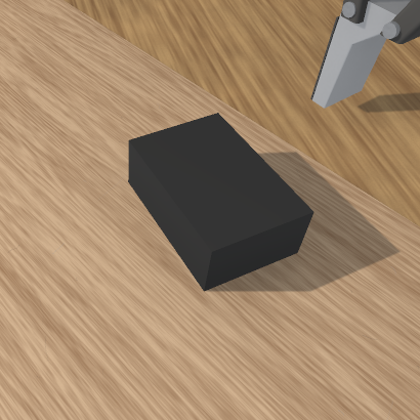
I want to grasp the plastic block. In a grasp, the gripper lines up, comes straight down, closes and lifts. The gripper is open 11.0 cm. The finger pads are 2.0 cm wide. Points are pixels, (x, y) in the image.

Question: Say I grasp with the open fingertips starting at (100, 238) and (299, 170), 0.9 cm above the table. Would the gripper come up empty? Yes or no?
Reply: No
